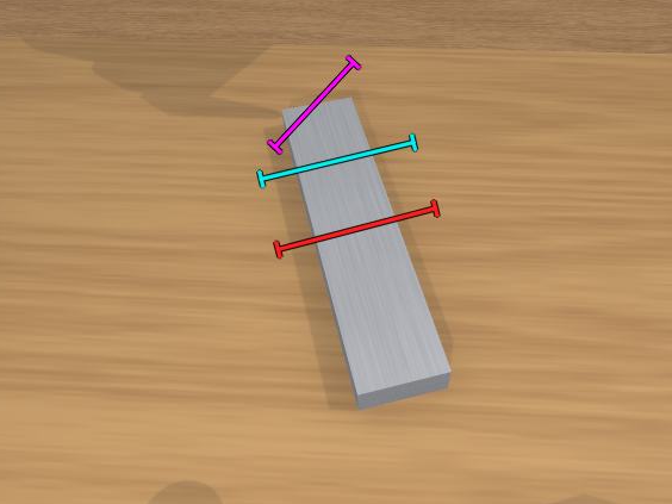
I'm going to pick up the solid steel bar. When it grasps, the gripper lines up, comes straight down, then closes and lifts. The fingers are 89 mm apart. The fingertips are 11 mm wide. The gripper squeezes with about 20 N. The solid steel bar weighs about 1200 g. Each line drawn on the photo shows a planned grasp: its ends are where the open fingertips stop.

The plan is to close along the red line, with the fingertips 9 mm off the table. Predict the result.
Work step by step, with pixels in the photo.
Open fingertips: [278, 249] and [435, 208]
Way in: clear.
The fingers overlap it by 10 mm from their tips.
Width at the pads: 43 mm
Once gripped, the pads press on it head-on.
Weight: about 1200 g
Center of mass: [354, 231], 2 mm horizontally from the middle of where it's gripped
The pads can hold that.
Answer: It's held firmly, and lifts cleanly.
